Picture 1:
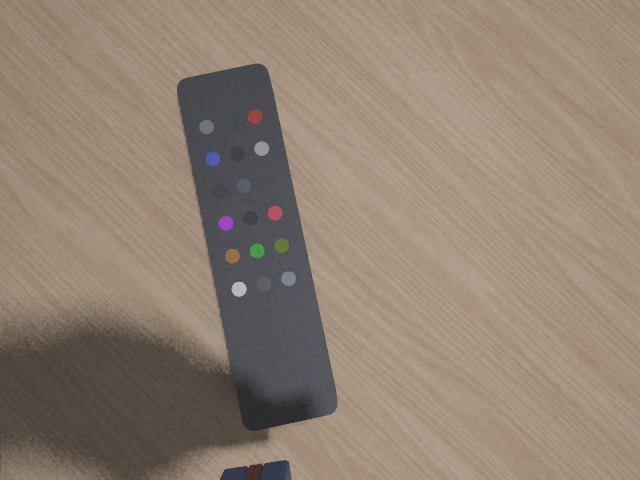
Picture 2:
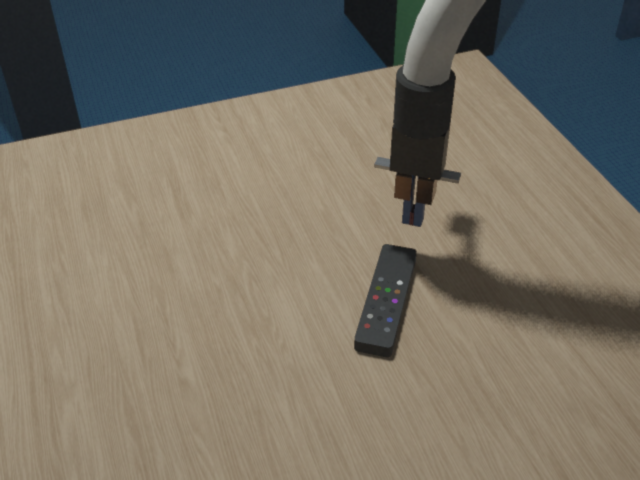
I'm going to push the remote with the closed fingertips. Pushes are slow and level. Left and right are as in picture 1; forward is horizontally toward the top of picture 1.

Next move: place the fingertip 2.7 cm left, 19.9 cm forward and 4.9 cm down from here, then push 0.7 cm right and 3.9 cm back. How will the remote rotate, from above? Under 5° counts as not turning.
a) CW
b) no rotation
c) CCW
b
